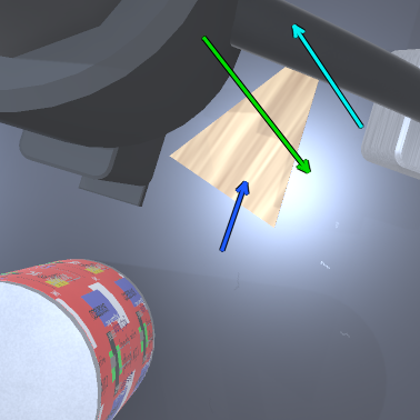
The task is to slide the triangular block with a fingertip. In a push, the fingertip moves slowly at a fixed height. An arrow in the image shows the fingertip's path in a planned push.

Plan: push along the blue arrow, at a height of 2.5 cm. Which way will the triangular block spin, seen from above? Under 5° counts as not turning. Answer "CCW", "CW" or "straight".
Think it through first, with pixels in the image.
The push goes from (222, 249) to (245, 183).
In the image, it goes mostly up.
The center of mass is at (260, 141).
The push's line passes through the center of mass.
Pushing up, through the center of mass, slides it with almost no turn.
Answer: straight
